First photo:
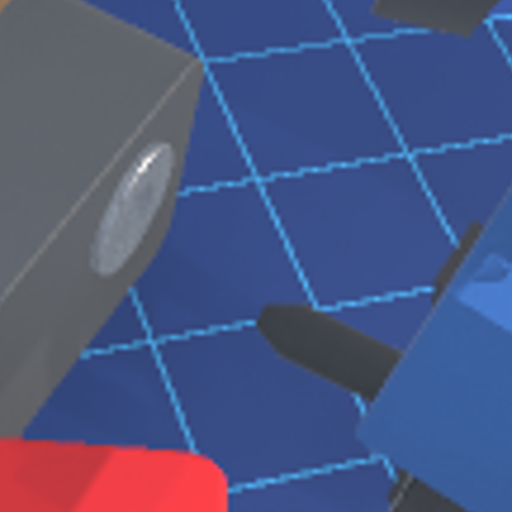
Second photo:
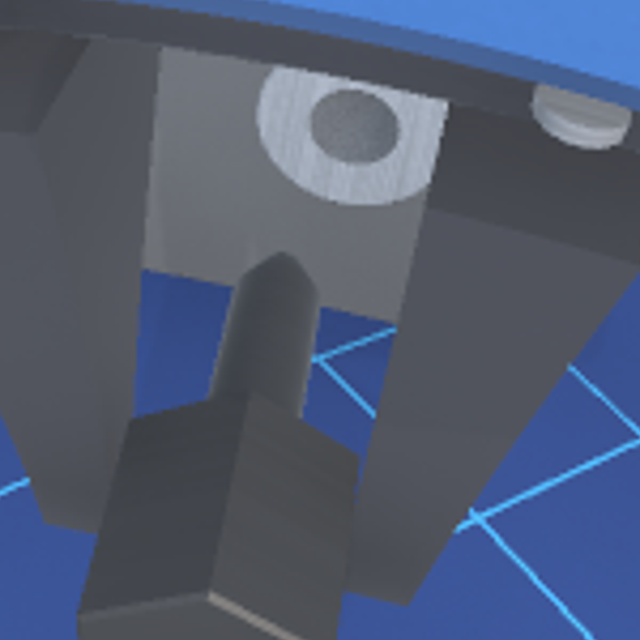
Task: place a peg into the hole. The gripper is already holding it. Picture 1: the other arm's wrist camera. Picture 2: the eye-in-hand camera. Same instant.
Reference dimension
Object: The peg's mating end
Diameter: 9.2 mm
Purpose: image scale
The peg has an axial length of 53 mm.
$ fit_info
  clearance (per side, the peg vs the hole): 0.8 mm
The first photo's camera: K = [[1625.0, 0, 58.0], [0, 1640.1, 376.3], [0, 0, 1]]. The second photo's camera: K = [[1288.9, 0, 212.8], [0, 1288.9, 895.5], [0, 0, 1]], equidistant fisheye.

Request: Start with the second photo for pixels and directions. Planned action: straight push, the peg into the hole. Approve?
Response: No. Swing the peg's rear end 3.4° left, pivoting on its tip. Move the peg 3 mm right and 5 mm to the near side. Then guide it straight in.
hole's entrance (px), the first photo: (137, 211)
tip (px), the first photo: (261, 314)
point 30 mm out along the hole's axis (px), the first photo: (302, 297)
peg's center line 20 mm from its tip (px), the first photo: (375, 371)
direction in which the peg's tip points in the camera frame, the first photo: [-0.88, -0.45, 0.18]
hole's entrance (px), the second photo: (354, 127)
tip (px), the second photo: (283, 267)
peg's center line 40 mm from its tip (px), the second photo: (225, 553)
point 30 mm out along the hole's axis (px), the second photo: (313, 268)
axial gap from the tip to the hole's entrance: 25 mm
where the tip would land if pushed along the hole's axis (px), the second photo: (320, 150)
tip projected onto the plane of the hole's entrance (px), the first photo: (124, 242)
